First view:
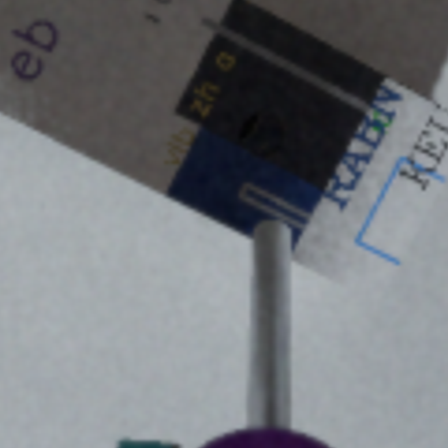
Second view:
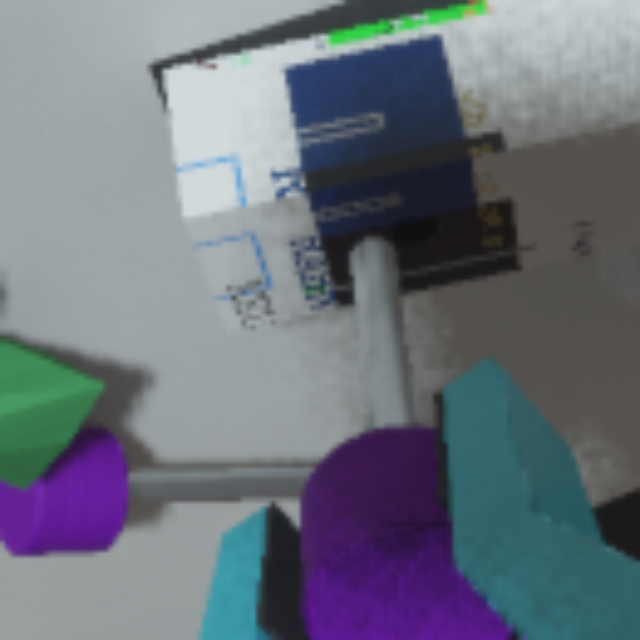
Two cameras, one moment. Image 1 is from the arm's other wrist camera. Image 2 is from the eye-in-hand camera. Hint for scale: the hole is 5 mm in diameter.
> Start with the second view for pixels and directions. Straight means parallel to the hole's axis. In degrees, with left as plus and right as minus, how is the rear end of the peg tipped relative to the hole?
+2°

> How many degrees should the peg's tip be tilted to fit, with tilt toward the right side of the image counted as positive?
-2°

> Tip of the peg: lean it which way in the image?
Left

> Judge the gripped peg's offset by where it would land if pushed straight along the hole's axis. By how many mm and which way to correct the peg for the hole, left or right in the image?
4.3 mm right

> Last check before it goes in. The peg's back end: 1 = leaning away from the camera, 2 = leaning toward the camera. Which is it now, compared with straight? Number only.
2

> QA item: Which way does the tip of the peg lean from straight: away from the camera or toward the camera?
The tip leans 28° away from the camera.

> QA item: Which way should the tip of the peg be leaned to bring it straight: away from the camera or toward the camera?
The tip should be leaned 28° toward the camera.

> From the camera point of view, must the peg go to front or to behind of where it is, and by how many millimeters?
To behind, 8.8 mm

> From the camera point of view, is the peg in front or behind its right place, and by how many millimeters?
In front, 8.8 mm
